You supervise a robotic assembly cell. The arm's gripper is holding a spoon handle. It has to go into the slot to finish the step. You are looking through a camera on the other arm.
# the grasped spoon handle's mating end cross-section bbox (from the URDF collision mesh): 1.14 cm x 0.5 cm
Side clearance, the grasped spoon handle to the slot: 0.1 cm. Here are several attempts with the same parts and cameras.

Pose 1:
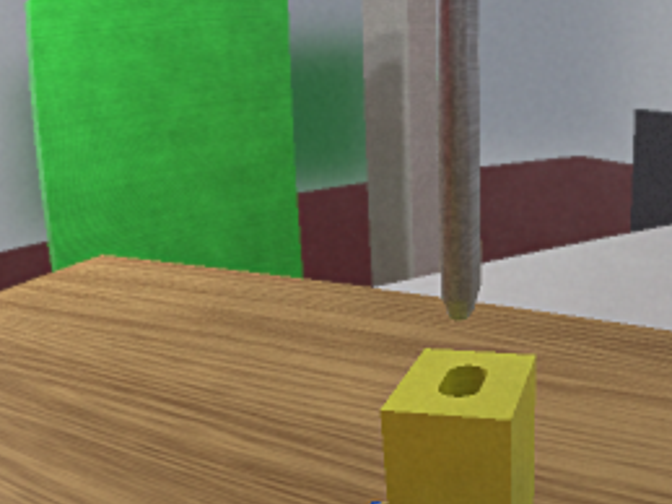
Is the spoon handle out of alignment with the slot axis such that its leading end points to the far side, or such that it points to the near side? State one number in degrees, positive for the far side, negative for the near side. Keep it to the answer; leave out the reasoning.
0
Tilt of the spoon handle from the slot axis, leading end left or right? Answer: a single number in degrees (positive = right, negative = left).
0
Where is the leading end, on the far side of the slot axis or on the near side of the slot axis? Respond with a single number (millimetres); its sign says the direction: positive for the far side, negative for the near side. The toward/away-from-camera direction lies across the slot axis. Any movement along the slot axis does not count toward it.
0.0
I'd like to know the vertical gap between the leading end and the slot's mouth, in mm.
11.8 mm

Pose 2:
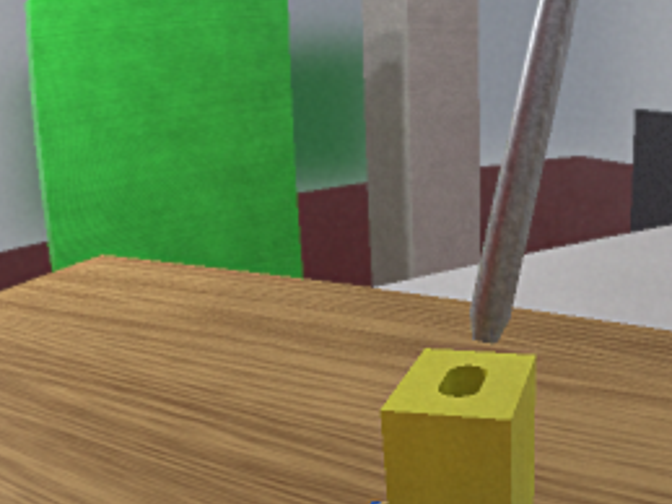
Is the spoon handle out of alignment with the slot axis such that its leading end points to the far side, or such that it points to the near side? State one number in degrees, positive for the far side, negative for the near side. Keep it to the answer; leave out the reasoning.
-17
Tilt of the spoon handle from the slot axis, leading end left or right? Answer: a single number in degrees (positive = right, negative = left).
-13
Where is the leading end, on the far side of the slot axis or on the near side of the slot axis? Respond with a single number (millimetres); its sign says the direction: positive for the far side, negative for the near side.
-11.7
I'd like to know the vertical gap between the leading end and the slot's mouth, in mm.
11.3 mm

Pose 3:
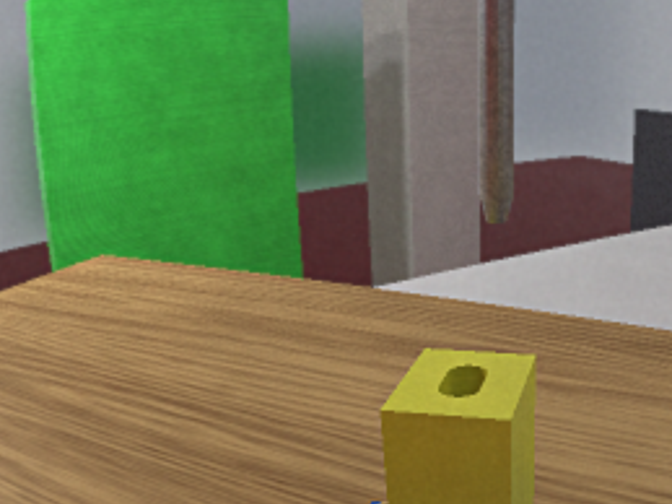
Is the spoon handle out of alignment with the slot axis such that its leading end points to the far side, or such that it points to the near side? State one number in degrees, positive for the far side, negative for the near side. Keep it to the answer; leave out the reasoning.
-4
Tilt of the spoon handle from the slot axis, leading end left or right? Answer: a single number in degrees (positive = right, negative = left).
0
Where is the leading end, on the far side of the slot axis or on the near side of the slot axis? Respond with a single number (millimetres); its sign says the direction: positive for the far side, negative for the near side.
-0.7
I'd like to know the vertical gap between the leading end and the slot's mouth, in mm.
27.4 mm

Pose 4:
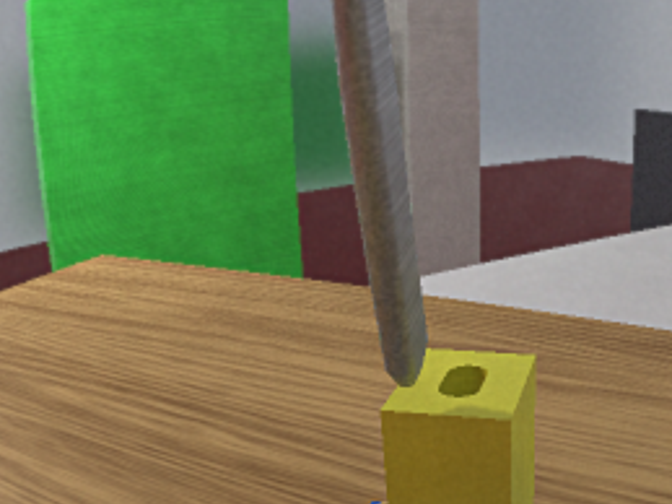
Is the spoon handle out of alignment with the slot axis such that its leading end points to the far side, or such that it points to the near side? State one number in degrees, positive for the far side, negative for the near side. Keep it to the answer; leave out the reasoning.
14
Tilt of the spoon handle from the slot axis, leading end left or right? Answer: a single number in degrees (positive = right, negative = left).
4
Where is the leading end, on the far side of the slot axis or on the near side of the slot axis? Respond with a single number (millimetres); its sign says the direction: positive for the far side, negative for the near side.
-6.8
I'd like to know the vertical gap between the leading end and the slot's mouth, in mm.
4.4 mm

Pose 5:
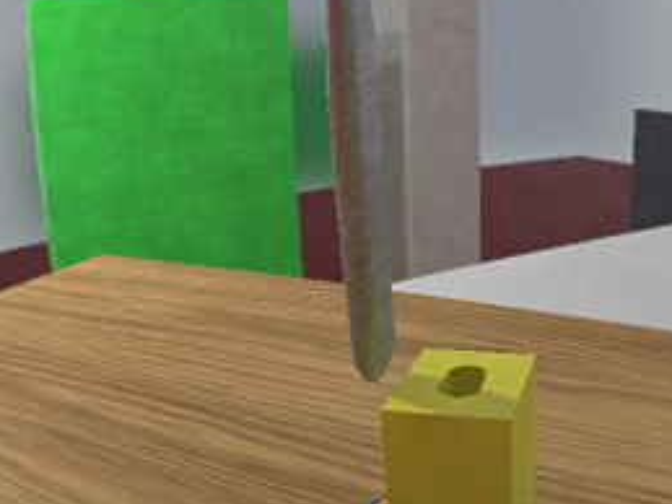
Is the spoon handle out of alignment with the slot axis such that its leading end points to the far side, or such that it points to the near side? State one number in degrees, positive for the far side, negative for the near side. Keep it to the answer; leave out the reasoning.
9
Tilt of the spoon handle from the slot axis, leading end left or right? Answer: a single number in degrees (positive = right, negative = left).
1
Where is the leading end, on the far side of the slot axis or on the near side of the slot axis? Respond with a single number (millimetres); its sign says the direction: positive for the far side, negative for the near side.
4.0
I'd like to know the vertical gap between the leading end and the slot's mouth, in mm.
0.9 mm

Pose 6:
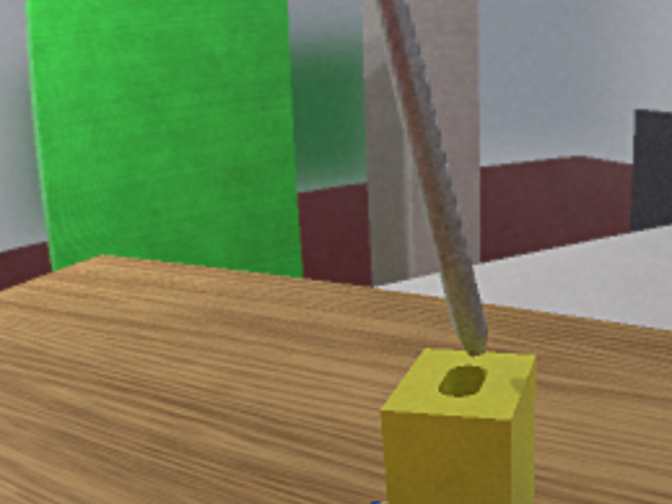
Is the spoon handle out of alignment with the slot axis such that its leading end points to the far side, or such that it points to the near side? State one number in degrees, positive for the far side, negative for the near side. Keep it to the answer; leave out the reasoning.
0
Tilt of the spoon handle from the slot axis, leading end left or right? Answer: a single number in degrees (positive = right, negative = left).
12
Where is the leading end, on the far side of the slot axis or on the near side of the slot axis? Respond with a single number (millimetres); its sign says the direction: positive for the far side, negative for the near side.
2.3
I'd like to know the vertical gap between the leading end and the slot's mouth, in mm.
4.7 mm
